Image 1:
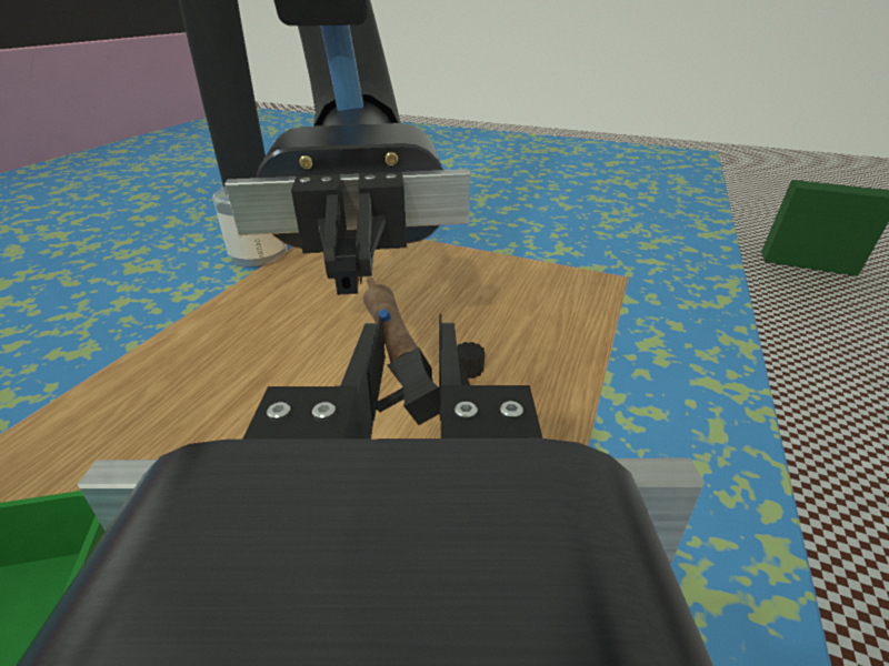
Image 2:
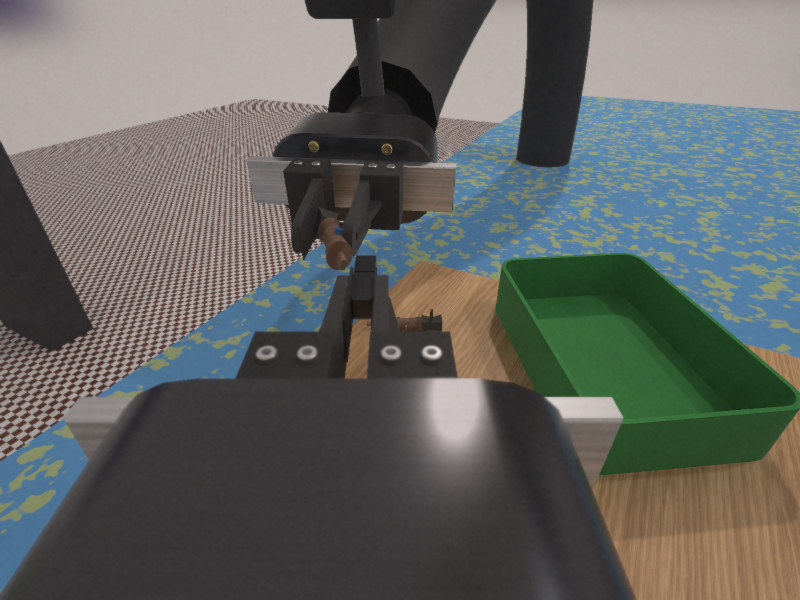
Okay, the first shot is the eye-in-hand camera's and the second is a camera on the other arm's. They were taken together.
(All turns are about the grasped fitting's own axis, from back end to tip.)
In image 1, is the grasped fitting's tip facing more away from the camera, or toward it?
Away
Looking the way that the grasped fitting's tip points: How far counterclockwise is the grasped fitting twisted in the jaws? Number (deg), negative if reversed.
20
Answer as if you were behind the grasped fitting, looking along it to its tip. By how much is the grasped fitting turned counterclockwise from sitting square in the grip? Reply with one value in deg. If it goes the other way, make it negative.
20
